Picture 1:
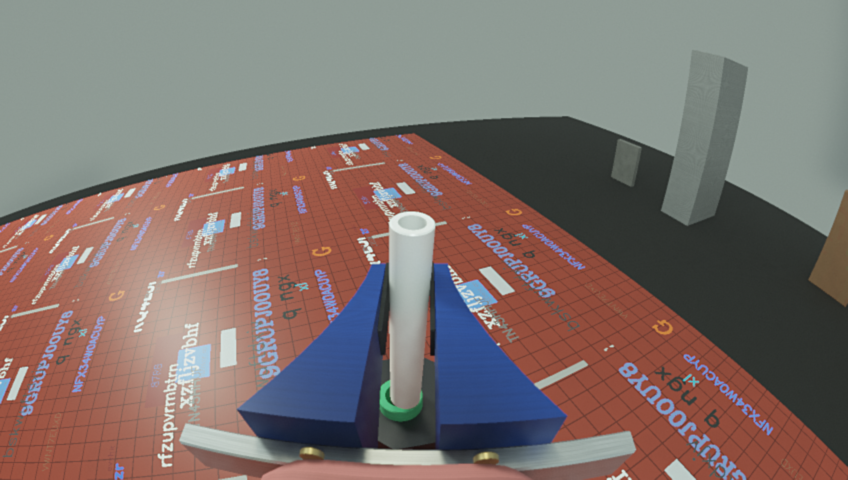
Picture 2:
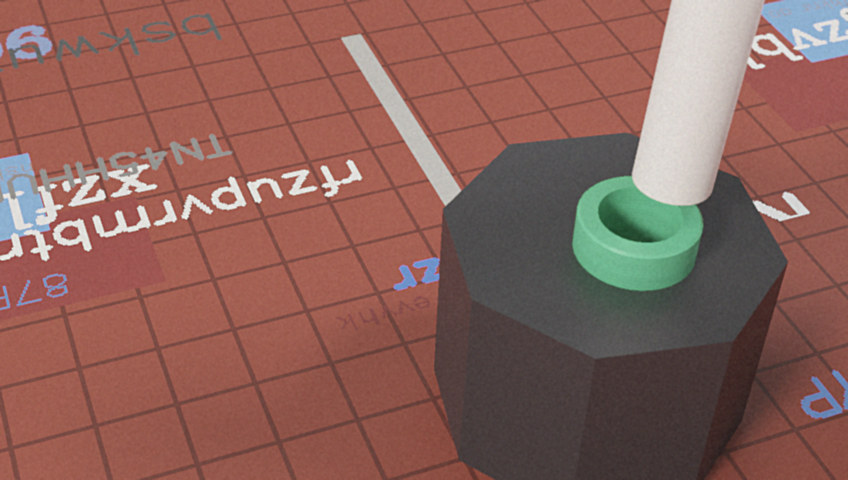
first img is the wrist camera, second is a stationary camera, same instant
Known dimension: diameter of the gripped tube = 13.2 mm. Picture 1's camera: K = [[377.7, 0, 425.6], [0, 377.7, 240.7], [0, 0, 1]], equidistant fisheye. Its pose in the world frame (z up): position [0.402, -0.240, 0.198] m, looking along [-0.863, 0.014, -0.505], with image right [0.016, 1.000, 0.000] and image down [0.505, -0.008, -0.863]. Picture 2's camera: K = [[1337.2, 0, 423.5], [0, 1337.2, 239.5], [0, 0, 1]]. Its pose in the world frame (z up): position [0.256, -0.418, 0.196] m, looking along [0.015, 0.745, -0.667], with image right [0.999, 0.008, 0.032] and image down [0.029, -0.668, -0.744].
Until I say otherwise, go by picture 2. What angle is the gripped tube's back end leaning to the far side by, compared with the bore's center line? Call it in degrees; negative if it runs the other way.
4

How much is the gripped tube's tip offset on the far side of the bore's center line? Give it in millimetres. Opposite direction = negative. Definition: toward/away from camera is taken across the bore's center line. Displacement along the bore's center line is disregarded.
3.9

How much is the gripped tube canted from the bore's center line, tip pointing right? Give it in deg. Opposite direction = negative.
-2

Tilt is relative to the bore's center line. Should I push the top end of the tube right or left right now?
Left

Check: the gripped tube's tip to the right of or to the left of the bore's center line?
right
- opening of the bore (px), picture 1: (400, 394)
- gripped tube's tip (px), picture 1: (405, 396)
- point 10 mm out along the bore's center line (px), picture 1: (399, 381)
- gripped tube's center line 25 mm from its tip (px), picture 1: (406, 362)
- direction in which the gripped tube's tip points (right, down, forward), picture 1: [-0.06, 0.83, 0.55]
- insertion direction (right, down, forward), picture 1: [0.00, 0.86, 0.50]
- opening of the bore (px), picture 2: (640, 214)
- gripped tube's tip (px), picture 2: (672, 180)
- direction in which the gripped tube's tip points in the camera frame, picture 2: [-0.09, 0.78, 0.62]
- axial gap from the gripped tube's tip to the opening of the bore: 5.1 mm
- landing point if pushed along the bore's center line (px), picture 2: (667, 204)
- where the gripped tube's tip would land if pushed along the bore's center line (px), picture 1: (405, 403)
